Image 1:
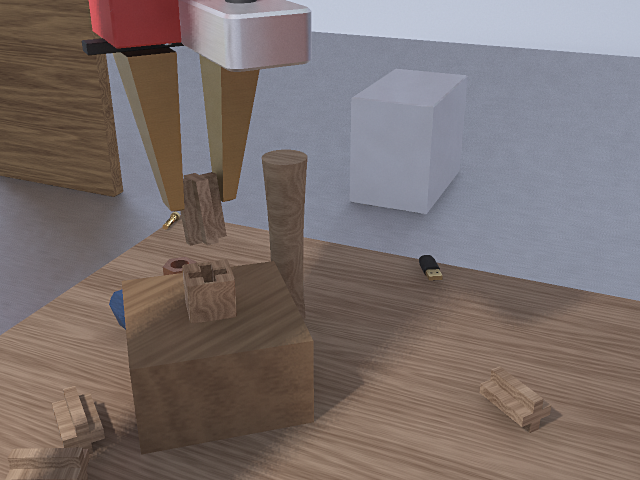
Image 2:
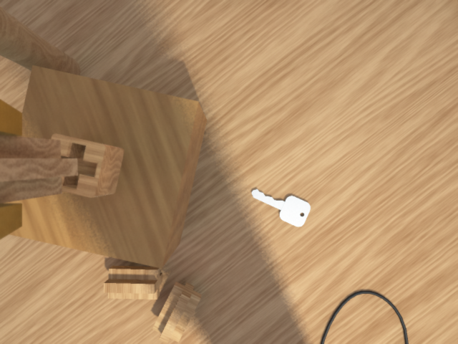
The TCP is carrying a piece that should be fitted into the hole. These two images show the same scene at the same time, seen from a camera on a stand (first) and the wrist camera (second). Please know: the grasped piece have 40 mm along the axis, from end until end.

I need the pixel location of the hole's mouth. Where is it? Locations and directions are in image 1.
(207, 272)
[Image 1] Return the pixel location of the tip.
(206, 239)
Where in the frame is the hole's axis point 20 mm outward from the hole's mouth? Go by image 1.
(205, 244)
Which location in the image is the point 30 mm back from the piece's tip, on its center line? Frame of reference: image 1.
(198, 192)
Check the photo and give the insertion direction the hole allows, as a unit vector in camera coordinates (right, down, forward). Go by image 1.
[0.00, 0.90, 0.44]
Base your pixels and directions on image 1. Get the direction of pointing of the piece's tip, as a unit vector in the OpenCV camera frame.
[0.12, 0.94, 0.32]
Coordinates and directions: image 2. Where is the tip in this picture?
(53, 166)
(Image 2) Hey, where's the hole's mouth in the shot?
(73, 165)
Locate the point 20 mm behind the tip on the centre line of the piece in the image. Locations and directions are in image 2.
(12, 168)
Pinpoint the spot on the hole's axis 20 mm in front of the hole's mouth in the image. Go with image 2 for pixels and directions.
(49, 164)
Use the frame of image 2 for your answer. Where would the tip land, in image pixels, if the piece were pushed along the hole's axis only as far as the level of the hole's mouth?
(84, 167)
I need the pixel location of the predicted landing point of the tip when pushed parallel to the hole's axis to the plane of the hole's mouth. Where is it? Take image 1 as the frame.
(209, 276)
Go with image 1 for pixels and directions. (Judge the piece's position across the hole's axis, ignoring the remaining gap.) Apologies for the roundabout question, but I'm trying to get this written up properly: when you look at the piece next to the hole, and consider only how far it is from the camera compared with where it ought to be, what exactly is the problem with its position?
It's too close to the camera
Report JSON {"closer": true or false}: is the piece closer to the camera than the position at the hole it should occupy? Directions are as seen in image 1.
{"closer": true}
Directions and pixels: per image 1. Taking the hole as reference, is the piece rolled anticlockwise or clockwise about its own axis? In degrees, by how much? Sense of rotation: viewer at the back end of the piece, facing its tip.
anticlockwise, 12.4°
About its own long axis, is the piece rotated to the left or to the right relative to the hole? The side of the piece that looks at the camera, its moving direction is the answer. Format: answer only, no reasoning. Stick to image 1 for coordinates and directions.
right
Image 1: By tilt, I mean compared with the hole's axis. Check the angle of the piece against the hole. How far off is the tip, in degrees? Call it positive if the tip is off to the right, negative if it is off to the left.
+5.5°
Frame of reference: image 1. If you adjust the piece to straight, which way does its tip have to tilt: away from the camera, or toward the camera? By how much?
Away from the camera, 8.2 degrees
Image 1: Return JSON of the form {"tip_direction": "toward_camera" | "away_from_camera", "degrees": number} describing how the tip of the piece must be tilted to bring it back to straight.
{"tip_direction": "away_from_camera", "degrees": 8.2}
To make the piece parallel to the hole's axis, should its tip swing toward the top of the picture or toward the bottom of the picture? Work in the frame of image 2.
down
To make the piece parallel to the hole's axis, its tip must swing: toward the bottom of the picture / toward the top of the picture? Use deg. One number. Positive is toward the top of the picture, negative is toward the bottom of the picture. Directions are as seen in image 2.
-3.0
